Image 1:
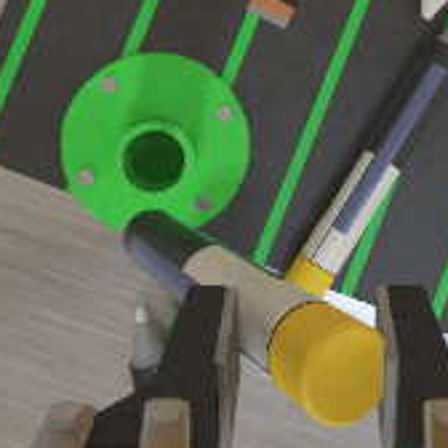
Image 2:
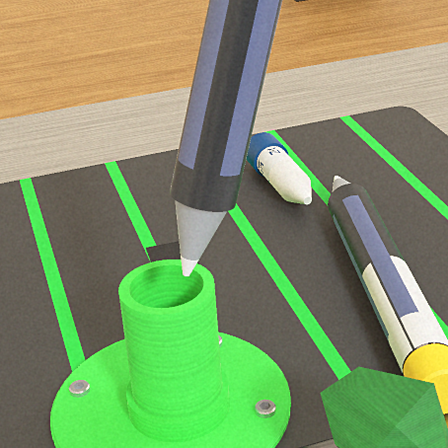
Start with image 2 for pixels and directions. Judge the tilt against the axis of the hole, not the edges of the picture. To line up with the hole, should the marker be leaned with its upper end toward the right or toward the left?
Its upper end should be leaned toward the left.
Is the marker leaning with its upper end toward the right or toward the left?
Its upper end is leaning toward the right.
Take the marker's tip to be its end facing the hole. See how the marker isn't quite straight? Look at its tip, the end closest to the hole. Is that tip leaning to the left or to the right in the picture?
Left
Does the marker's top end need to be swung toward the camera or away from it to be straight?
The top end needs to be swung toward the camera.
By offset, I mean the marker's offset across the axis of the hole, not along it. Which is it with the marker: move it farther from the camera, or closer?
Move it farther from the camera, 20.6 mm.
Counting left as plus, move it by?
6.0 mm
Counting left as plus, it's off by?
-6.0 mm
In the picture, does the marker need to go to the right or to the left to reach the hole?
It needs to go to the left.
